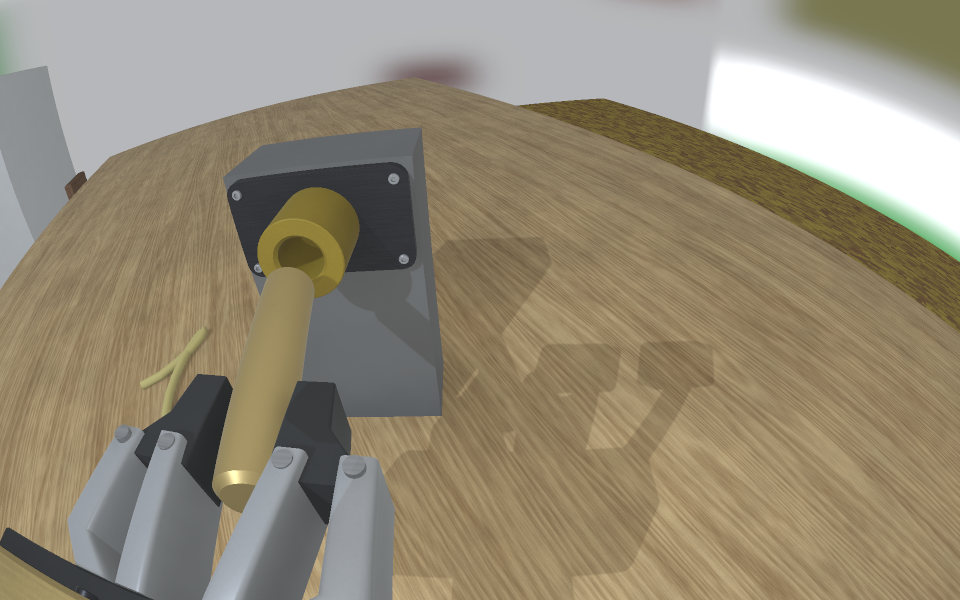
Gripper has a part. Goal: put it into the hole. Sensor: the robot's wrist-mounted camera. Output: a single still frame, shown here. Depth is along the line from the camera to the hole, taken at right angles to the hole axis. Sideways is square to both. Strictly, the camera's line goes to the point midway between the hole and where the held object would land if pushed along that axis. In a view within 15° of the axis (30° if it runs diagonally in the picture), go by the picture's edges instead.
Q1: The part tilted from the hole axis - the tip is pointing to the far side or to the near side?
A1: Far side

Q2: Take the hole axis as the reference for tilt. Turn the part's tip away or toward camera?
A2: toward

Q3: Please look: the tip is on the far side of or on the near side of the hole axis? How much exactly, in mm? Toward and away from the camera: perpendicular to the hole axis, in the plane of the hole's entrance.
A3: 4.2 mm to the far side

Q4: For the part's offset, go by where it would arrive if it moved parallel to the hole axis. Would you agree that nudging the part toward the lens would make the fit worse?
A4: No

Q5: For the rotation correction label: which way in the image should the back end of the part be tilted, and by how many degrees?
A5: Left, 7°

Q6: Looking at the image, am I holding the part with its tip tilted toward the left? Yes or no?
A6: Yes

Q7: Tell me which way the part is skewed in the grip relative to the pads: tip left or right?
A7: Left

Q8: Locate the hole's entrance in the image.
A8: (299, 261)

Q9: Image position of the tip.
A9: (290, 286)

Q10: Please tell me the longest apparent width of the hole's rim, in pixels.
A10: 49

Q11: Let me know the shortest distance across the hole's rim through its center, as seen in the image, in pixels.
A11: 40

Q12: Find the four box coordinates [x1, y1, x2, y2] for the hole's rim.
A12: [276, 239, 323, 281]

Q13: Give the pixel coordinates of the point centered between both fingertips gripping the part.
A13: (272, 404)

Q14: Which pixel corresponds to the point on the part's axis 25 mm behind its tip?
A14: (279, 330)

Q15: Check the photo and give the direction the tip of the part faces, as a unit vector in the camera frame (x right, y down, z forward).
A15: [-0.21, -0.56, 0.80]

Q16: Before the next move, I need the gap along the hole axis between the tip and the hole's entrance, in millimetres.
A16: 10.0

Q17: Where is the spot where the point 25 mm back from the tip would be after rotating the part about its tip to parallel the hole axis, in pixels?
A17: (267, 332)

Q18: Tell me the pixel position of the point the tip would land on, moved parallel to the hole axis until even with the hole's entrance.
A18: (298, 270)
